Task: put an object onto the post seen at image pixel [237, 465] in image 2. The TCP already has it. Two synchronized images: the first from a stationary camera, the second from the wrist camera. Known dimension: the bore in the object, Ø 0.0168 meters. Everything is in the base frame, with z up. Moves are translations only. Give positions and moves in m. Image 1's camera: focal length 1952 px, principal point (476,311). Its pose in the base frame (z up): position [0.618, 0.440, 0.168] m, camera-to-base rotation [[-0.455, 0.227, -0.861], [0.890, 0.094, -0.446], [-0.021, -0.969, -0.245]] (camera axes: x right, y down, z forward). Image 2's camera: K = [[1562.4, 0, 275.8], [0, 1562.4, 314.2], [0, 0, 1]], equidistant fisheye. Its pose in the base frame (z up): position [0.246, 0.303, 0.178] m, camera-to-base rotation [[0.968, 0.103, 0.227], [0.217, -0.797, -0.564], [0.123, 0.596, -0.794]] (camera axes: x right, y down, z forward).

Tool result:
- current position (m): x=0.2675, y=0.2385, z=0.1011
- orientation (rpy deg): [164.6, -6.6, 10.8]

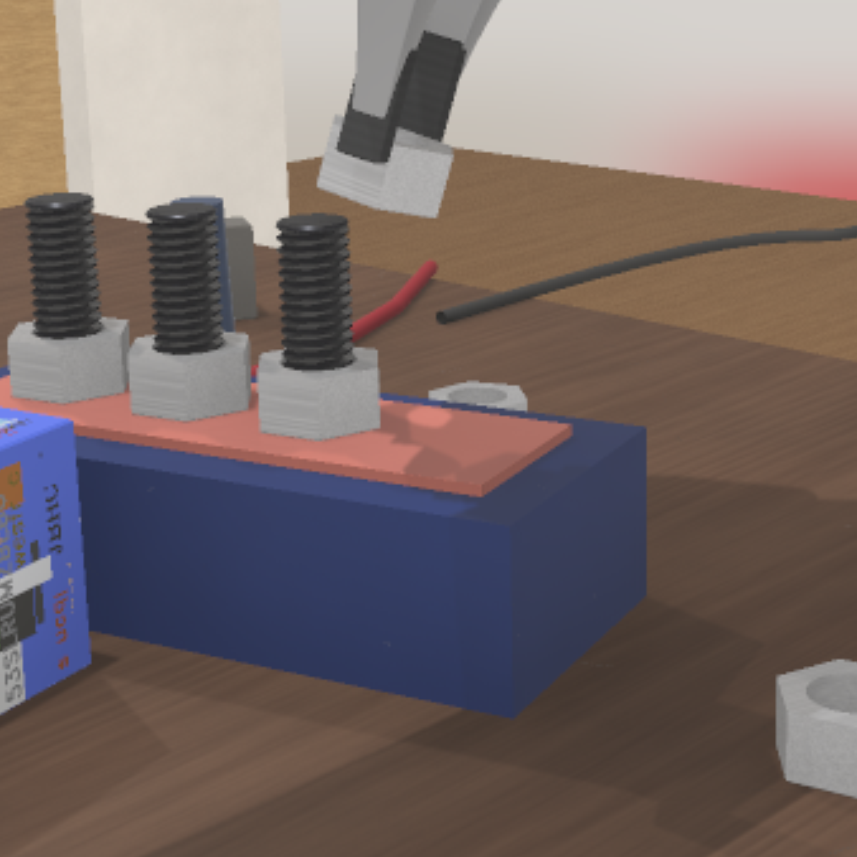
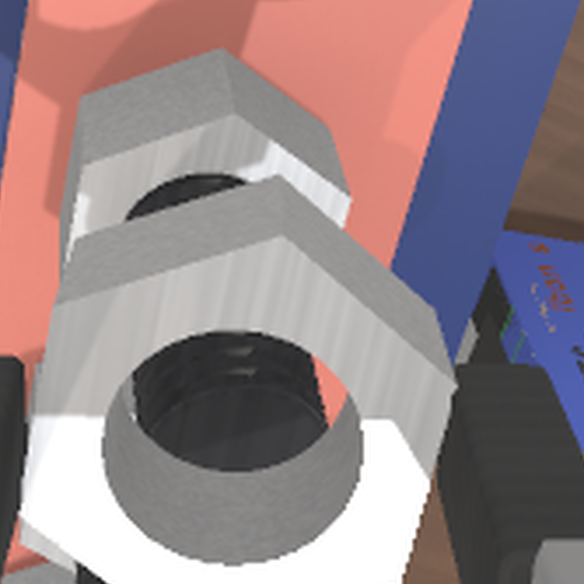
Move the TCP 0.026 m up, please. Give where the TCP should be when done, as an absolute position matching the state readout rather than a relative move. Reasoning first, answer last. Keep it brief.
Now at x=0.2675, y=0.2385, z=0.1011
Move by x=0.0000, y=0.0000, z=0.0260
x: 0.2675 + 0.0000 = 0.2675
y: 0.2385 + 0.0000 = 0.2385
z: 0.1011 + 0.0260 = 0.1271
Final answer: x=0.2675, y=0.2385, z=0.1271
